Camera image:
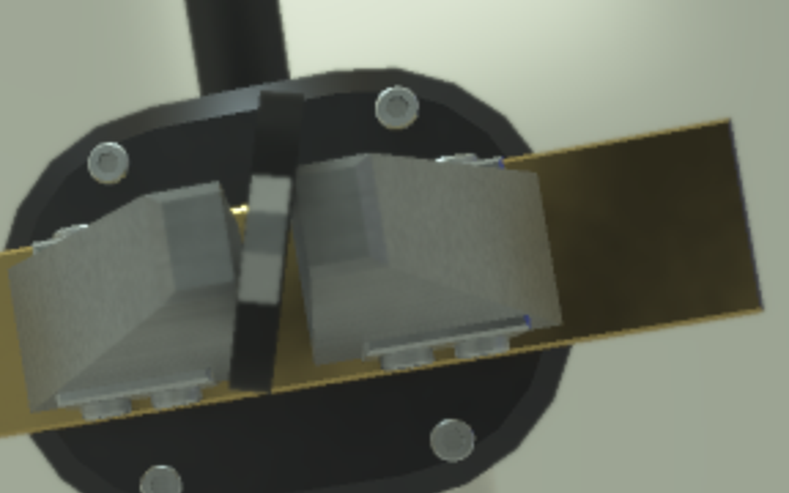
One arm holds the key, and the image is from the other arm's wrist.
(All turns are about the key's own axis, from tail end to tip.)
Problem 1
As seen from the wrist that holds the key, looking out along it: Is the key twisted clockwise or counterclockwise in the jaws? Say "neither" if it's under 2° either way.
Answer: Counterclockwise
